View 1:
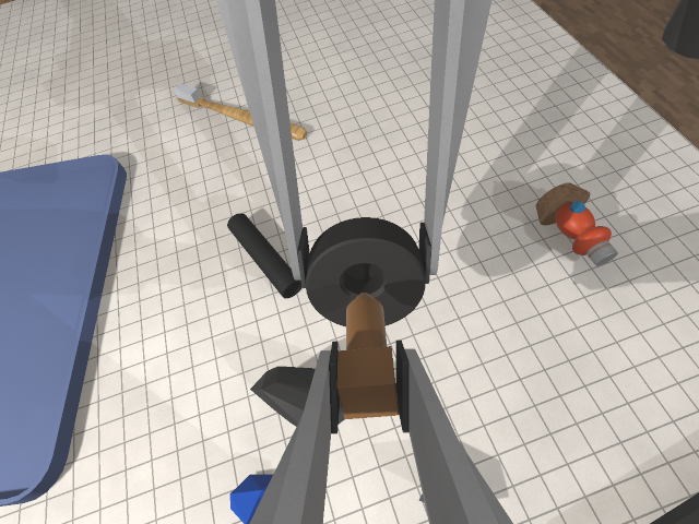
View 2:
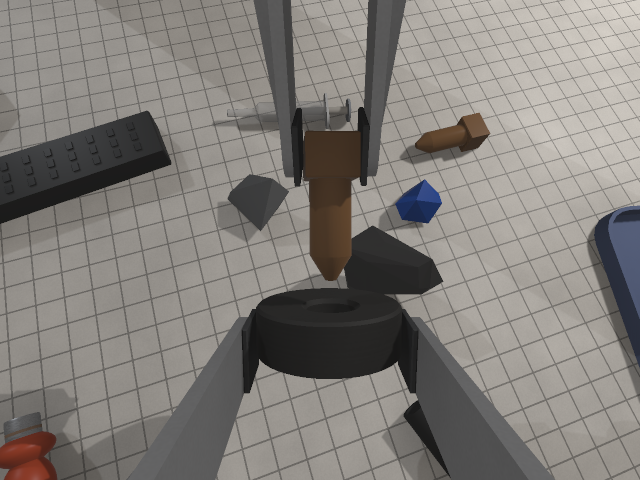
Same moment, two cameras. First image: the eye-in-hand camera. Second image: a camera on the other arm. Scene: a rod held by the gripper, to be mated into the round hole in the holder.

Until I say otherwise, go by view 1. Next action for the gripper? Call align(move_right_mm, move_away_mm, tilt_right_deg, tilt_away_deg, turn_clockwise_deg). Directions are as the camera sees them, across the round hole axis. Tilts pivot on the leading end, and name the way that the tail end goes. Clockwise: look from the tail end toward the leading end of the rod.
align(0.0, 0.0, 0, 0, 0)
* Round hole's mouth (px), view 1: (363, 281)
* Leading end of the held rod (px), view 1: (364, 296)
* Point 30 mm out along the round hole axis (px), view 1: (366, 337)
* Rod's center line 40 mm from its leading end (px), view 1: (368, 382)
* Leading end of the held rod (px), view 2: (330, 279)
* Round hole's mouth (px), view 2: (330, 305)
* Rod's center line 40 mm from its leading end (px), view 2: (330, 158)
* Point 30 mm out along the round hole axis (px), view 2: (330, 215)
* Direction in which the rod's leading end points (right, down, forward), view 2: [0.01, 1.00, 0.08]
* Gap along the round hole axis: 9 mm
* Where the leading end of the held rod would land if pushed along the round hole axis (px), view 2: (330, 305)
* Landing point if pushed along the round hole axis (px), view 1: (363, 281)
